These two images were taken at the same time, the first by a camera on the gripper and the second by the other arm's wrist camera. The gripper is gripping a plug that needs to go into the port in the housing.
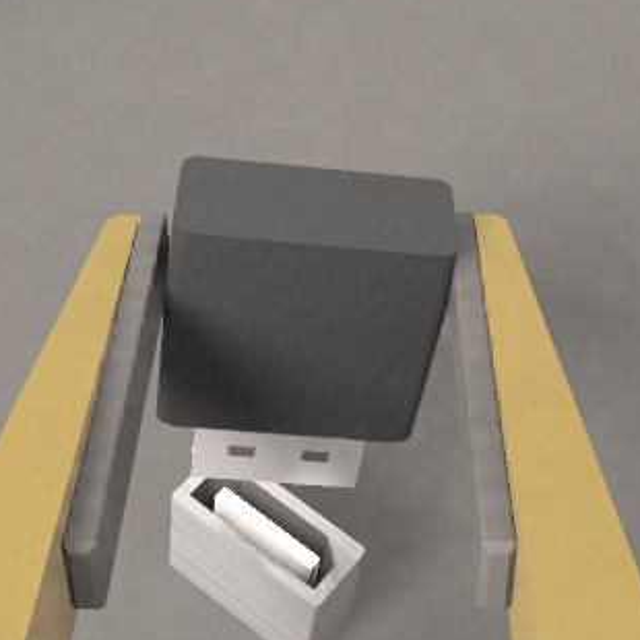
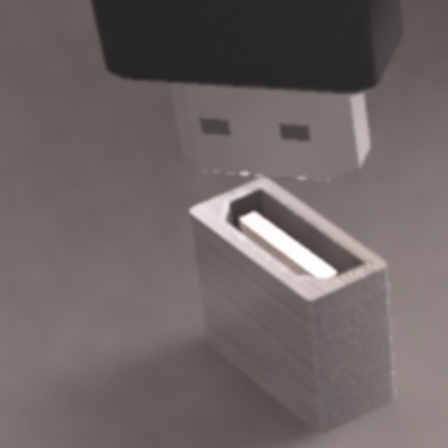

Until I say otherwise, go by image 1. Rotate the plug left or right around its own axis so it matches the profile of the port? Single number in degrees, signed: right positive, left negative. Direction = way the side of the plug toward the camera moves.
-37.3

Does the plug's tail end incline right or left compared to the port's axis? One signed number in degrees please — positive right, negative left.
1.1

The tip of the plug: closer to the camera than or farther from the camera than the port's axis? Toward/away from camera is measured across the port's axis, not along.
farther

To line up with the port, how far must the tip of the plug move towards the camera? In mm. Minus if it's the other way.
1.6

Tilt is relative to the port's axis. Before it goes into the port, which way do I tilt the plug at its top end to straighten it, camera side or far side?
Camera side

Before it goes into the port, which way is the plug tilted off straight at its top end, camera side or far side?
Far side

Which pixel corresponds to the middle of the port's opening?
[267, 523]

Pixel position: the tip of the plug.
[273, 462]

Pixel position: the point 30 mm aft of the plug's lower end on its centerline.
[317, 212]

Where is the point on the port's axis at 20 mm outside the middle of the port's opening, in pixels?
[286, 398]

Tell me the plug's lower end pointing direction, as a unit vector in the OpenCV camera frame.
[-0.15, 0.71, 0.69]

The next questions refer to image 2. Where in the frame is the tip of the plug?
[272, 160]

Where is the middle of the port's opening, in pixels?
[286, 236]

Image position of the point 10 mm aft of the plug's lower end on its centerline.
[253, 44]

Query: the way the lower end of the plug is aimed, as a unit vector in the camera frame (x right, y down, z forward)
[0.13, 0.69, 0.71]

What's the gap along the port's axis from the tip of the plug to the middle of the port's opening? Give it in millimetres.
7.7 mm

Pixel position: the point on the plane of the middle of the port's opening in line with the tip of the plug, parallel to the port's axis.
[281, 247]

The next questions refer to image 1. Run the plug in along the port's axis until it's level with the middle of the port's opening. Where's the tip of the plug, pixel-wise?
[267, 507]
